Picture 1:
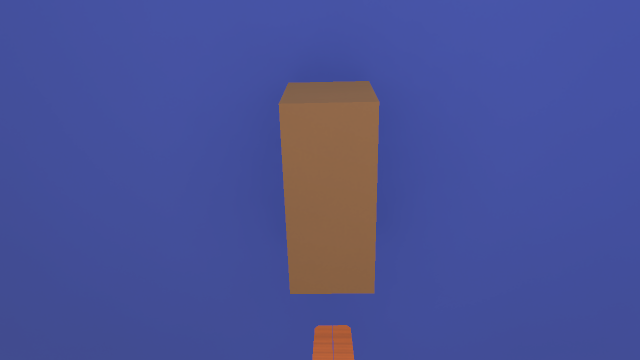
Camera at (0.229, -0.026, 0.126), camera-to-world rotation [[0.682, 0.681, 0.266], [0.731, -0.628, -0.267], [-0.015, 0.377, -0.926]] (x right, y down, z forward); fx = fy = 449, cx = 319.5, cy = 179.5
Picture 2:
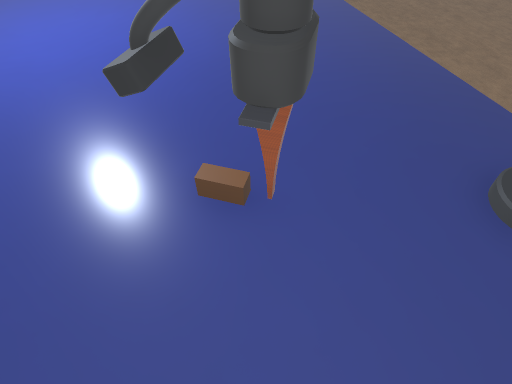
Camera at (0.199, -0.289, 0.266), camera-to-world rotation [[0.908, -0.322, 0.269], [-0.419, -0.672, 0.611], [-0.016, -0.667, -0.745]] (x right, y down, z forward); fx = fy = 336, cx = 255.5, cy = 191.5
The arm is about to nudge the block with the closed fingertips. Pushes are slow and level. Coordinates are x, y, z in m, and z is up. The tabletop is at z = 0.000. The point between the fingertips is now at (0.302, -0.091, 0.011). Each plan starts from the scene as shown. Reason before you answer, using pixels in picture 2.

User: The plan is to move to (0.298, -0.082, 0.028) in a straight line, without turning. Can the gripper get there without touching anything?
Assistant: Path of the gripper's tip: (271, 195) to (263, 179)
Height above the table: 0.011 m to 0.028 m
Nothing is in the way.
Answer: Yes.

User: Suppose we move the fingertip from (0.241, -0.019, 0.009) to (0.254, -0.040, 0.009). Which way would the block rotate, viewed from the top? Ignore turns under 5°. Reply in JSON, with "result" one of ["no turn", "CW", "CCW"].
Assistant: Center of mass: (223, 184)
Path: (191, 171) to (208, 179)
Looking along the push, its line passes 0.001 m left of the center of mass.
That leaves almost no lever to turn it.
Answer: {"result": "no turn"}
